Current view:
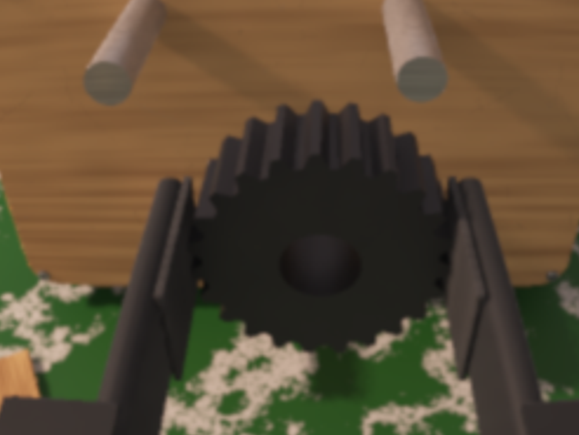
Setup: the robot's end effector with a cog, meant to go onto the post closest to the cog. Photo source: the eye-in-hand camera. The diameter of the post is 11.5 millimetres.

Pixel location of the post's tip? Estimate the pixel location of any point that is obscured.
(422, 79)

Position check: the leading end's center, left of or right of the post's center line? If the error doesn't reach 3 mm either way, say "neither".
Left

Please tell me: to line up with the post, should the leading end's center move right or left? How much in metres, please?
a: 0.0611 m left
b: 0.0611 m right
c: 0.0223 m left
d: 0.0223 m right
d

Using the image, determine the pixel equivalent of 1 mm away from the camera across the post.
4.0

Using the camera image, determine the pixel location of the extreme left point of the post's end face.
(396, 82)

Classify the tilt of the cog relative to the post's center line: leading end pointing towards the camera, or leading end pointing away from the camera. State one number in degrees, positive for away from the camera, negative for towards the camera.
0

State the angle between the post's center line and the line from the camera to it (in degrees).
28 degrees

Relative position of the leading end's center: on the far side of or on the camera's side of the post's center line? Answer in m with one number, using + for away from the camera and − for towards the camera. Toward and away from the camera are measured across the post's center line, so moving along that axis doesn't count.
+0.0010

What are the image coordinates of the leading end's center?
(321, 205)

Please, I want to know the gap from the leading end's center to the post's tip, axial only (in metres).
0.0399 m

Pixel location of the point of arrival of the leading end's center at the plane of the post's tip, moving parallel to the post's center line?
(322, 95)

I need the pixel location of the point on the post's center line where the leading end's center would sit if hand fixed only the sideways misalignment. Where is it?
(448, 186)

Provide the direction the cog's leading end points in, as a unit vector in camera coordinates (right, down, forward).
[0.02, -0.61, 0.79]

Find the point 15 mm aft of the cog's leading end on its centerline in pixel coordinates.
(320, 263)
